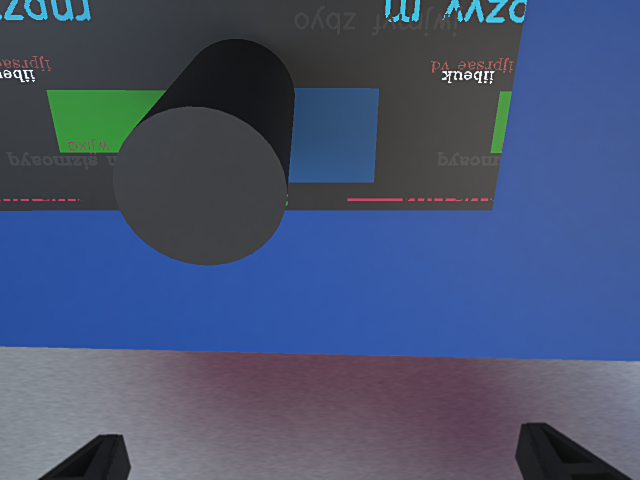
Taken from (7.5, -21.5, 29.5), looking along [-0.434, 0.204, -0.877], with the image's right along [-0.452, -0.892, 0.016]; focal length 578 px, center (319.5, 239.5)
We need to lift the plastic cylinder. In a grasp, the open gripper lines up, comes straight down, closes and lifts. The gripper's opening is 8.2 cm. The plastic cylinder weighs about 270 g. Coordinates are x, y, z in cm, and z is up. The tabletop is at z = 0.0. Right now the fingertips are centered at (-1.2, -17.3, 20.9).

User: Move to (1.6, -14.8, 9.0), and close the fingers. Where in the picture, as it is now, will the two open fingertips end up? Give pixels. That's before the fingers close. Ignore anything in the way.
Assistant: (115, 175) and (332, 169)

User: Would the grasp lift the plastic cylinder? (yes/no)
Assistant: yes

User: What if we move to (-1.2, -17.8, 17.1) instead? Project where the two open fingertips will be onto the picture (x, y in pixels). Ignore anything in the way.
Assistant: (181, 331) and (489, 322)
